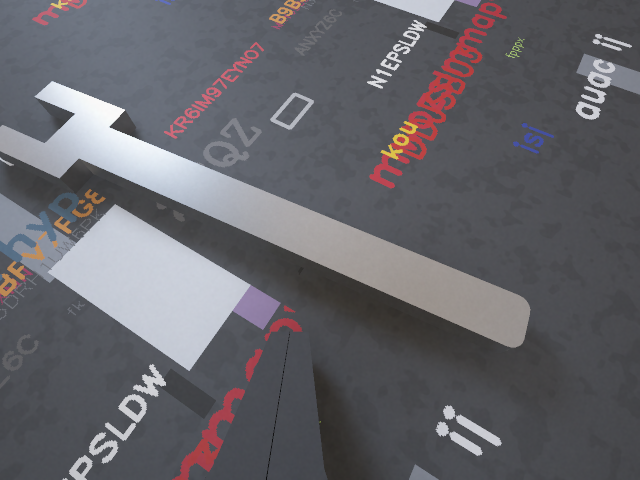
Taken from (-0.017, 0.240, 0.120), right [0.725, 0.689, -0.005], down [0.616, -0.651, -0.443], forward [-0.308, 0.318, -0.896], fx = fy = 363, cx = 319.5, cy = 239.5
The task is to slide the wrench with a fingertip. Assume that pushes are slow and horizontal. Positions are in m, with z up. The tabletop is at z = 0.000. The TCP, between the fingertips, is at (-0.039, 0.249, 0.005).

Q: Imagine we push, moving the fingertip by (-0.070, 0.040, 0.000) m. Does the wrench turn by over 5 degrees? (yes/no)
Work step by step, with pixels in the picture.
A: The push goes from (290, 339) to (240, 146).
In the picture, it goes mostly up.
The center of mass is at (214, 199).
The push's line passes right of the center of mass.
Pushing up, right of the center of mass, turns it counterclockwise.
Answer: yes

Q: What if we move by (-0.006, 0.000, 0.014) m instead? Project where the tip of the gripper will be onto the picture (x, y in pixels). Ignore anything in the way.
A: (272, 315)

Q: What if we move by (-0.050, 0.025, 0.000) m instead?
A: (243, 197)

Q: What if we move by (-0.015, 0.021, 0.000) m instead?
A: (304, 263)
